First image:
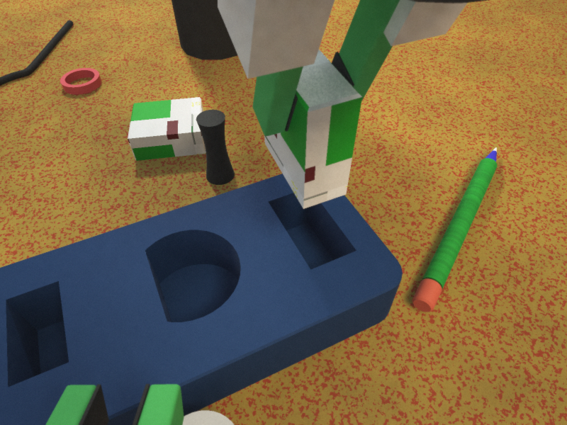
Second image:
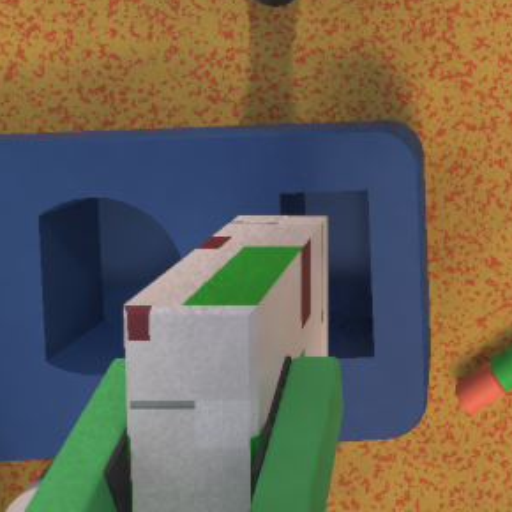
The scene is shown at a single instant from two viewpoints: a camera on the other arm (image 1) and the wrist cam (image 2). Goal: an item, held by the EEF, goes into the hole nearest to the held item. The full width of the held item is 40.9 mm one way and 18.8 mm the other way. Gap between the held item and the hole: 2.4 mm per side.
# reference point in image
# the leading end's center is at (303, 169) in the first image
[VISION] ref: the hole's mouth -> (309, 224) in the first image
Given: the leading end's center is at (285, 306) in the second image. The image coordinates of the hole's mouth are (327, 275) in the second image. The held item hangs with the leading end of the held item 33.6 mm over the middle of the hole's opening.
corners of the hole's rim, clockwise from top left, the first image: (268, 201), (309, 187), (356, 250), (310, 269)
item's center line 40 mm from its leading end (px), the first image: (306, 88)
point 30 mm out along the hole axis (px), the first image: (312, 179)
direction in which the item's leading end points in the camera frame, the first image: [0.01, 0.62, 0.78]
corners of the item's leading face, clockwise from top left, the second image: (245, 218), (323, 219), (324, 392), (247, 392)
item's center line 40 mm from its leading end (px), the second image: (212, 414)
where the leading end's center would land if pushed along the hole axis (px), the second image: (317, 261)
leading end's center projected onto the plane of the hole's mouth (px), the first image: (301, 220)

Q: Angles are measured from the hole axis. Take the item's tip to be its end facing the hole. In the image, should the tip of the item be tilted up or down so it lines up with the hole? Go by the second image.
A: down

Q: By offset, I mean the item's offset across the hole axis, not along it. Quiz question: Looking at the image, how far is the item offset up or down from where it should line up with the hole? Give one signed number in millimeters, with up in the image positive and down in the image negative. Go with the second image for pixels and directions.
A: +4.0 mm

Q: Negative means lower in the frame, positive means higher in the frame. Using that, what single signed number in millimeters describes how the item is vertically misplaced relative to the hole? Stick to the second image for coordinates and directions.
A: +4.0 mm

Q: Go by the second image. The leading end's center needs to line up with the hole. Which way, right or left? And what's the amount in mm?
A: right, 2.7 mm

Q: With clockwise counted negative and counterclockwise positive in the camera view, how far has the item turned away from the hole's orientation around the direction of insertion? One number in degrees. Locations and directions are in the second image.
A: -2.6°

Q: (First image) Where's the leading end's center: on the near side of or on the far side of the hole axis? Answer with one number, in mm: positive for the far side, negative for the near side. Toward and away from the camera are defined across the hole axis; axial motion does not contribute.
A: 2.3

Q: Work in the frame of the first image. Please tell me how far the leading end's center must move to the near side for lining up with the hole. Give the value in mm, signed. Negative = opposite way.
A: 2.3
